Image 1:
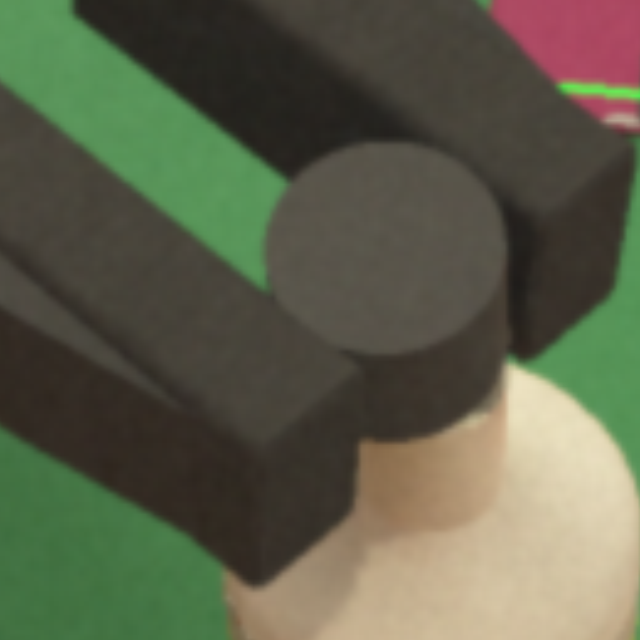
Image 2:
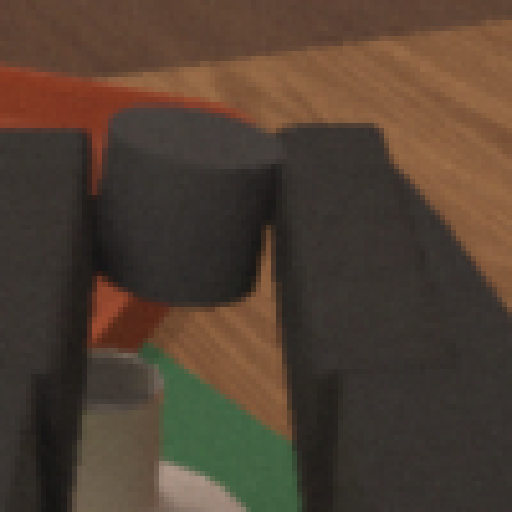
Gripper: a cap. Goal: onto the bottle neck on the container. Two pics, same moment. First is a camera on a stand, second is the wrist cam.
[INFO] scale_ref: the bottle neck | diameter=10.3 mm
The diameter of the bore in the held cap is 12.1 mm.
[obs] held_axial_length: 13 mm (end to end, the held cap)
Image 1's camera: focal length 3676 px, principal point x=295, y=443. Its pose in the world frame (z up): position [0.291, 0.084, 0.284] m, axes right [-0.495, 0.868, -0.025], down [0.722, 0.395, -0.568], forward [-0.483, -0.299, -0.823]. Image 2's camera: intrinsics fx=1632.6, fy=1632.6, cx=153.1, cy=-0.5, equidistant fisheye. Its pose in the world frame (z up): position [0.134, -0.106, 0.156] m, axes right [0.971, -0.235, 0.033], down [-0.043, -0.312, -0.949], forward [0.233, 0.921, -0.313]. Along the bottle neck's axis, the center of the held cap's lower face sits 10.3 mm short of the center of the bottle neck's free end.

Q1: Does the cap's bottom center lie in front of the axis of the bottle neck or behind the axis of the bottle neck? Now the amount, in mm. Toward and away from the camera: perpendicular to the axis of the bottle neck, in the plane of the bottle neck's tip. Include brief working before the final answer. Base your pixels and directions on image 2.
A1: Image 2: bottom at x=171, y=271, bottle neck at x=105, y=379
Image 1: bottom at x=392, y=341, bottle neck at x=433, y=371
Let g be the gap along the axis, d the offset away from image 2's camera, and s the offset to the right in image 2
s ≈ 5.5 mm
In image 2 it looks 9.5 mm out along the axis: 0.85 g + 0.52 d - 0.01 s = 9.5
In image 1 it looks 2.0 mm out along the axis: 0.58 g - 0.54 d - 0.6 s = 2.0
Solving: g = 10.4 mm, d = 1.4 mm
So: Behind, 1.4 mm

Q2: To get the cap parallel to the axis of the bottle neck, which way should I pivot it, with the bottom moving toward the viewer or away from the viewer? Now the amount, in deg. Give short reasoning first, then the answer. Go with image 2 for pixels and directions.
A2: If it were straight, the cap would be seen about 62° from end-on
It's seen about 67° from end-on
Its rear end leans 67 - 62 = 5° away from the viewer, so its bottom points toward the viewer
So: Away, 5 degrees

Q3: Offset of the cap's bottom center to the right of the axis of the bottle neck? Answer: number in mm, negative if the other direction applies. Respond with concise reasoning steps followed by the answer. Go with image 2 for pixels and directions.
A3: Bottom at x=171, y=271, bottle neck at x=105, y=379
Gap along the axis ≈ 10.3 mm
Pushed straight on, it lands at x=167, y=373
Its miss has a component of 62.0 px to the right
Scale that way ≈ 11.25 px/mm
Offset = 62.0 / 11.25 = 5.5 mm
So: +5.5

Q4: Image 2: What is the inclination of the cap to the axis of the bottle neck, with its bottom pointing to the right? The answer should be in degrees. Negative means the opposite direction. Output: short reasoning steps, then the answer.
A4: Bottom at x=171, y=271
10 mm back along its center line: x=191, y=164
If it were straight, that would be at x=176, y=166
The difference has a component of 15.8 px to the right
At about 11.85 px/mm, that's 15.8 / 11.85 = 1.3 mm
Its rear end leans asin(1.3 / 10) = 7° that way, so its bottom points to the left
So: -7
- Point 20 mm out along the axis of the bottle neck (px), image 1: x=435, y=189
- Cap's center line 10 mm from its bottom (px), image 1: x=386, y=267
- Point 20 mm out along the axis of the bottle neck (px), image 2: x=110, y=174
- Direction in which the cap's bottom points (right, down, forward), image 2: [-0.17, 0.96, 0.24]
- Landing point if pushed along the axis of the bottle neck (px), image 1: x=393, y=431
